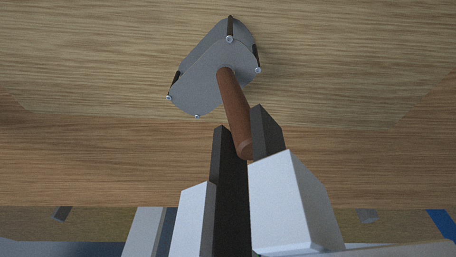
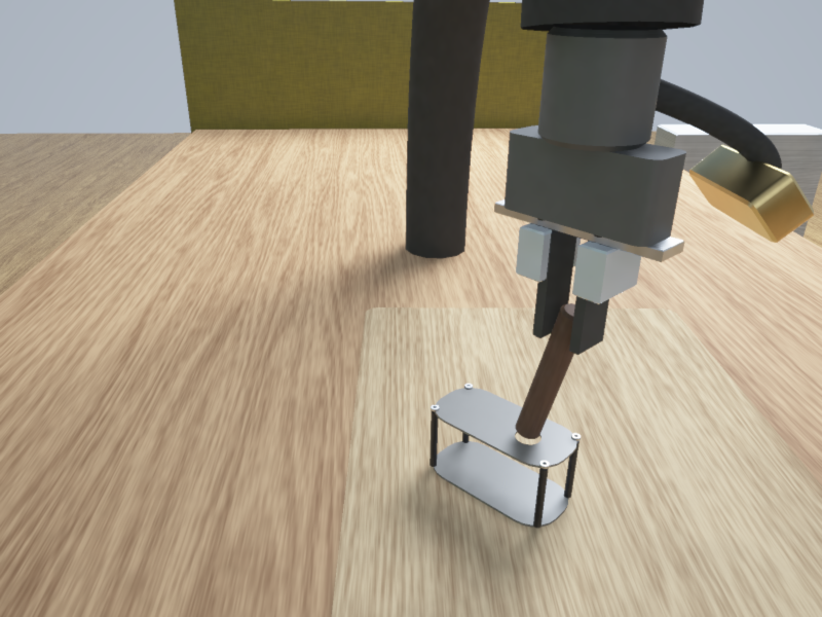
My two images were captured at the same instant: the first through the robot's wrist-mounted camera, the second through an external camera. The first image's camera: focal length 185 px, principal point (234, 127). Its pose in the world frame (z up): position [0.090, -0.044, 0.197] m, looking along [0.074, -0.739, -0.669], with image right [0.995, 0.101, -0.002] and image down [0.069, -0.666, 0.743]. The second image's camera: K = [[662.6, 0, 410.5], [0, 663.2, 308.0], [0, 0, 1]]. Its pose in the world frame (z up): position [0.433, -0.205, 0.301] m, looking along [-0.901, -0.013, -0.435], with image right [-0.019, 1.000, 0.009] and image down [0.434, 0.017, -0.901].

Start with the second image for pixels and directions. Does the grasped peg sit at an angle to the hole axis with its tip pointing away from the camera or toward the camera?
away
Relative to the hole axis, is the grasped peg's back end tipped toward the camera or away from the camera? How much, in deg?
toward, 8°
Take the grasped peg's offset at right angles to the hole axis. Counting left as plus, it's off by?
1.0 mm
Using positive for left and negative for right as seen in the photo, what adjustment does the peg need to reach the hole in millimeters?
-1.0 mm
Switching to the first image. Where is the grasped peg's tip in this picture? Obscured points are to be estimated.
(224, 74)
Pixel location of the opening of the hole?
(225, 72)
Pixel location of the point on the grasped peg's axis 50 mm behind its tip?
(235, 104)
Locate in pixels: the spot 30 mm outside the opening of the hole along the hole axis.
(224, 92)
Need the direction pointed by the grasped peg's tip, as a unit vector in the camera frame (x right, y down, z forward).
[-0.19, -0.62, 0.76]
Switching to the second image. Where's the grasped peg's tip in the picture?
(527, 431)
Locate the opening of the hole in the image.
(528, 436)
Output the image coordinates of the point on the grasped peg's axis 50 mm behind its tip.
(550, 372)
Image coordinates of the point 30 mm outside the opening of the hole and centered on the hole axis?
(532, 396)
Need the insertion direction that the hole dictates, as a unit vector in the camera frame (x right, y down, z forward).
[-0.01, 0.90, 0.43]
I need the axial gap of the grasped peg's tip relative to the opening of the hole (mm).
3.2 mm
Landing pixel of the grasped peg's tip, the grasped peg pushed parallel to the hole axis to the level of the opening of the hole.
(526, 435)
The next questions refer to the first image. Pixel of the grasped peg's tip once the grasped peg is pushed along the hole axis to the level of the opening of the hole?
(224, 73)
